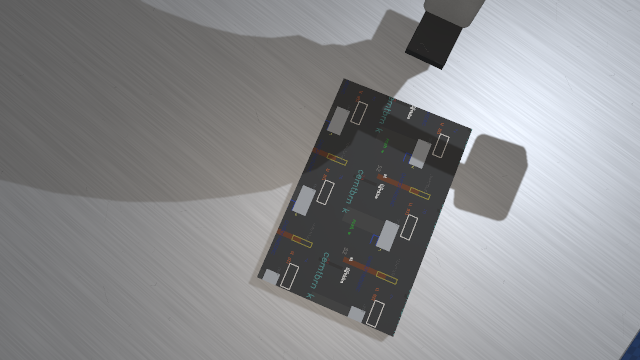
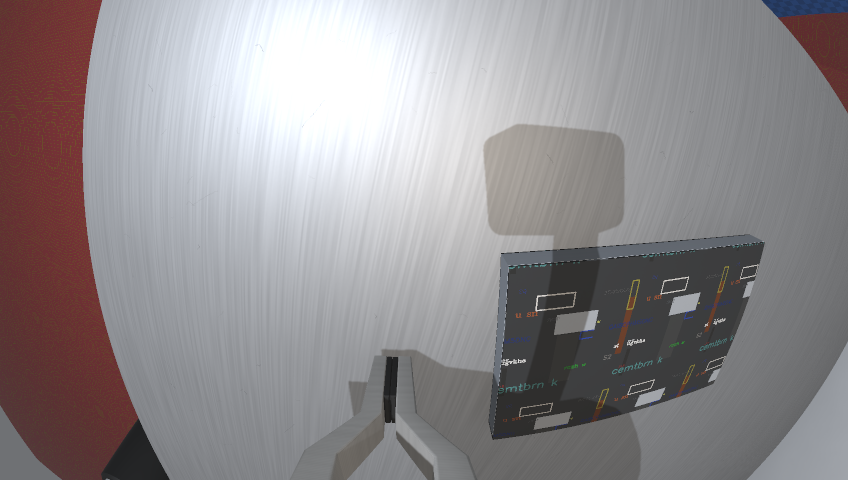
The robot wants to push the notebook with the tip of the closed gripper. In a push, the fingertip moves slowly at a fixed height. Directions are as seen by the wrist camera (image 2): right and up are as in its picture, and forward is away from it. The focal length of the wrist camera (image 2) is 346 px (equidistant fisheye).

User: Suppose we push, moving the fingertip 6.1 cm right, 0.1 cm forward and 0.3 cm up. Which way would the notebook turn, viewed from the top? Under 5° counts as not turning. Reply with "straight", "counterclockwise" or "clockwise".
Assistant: straight
